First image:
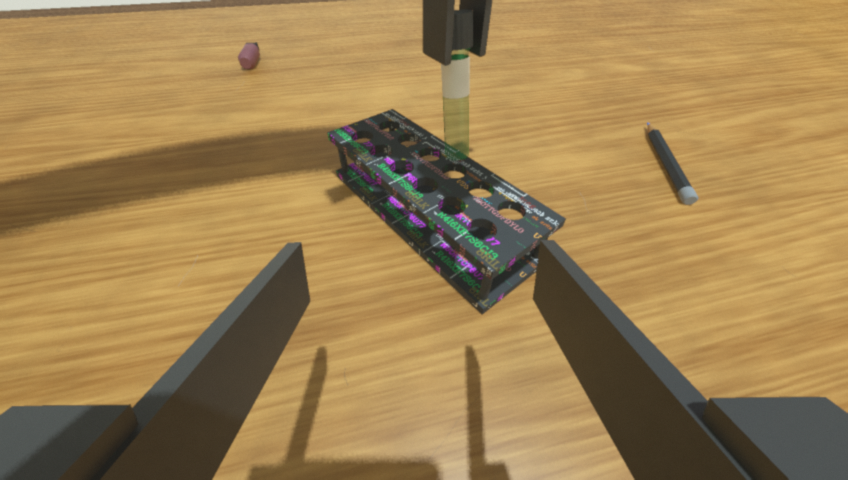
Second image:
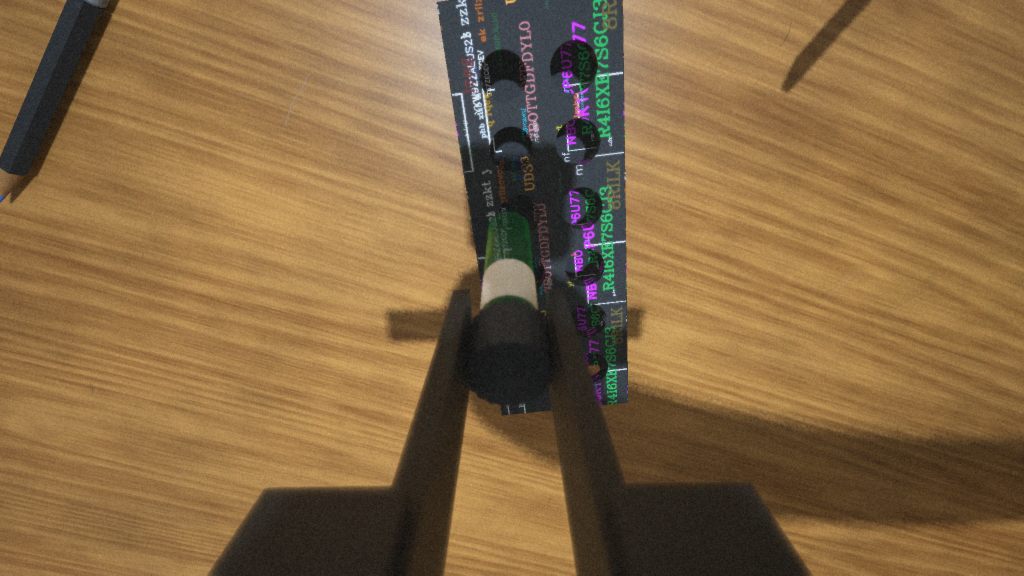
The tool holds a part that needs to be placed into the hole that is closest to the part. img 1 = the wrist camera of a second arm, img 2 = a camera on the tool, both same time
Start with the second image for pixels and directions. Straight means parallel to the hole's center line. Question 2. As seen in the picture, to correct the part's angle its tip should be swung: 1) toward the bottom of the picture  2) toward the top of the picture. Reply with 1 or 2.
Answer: 1
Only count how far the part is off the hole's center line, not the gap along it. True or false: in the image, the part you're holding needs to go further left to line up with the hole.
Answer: False
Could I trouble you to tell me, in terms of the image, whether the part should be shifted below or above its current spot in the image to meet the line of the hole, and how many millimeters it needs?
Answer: Above, 3.0 mm
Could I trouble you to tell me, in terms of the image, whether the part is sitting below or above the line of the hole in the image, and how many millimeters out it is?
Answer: Below, 3.0 mm
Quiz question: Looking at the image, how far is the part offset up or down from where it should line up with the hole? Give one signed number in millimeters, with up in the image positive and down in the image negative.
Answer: -3.0 mm
